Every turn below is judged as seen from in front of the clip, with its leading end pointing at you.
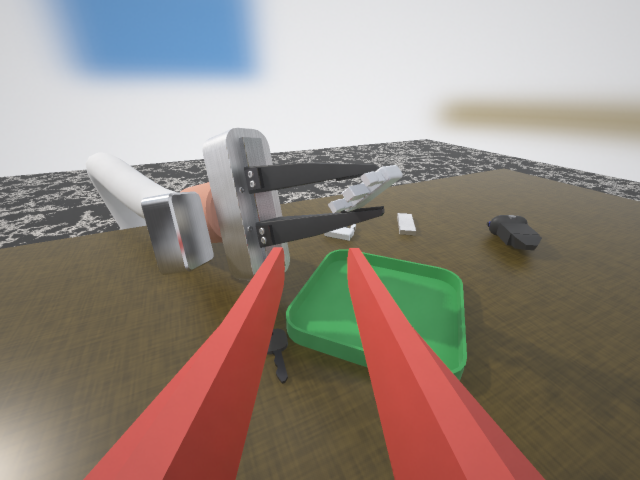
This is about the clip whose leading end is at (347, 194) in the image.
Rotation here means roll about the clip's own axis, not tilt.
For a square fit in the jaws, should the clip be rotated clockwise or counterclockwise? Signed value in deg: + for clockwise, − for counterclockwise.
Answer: +28
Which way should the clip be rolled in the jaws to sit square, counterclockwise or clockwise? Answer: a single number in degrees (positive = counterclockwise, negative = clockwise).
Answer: -28
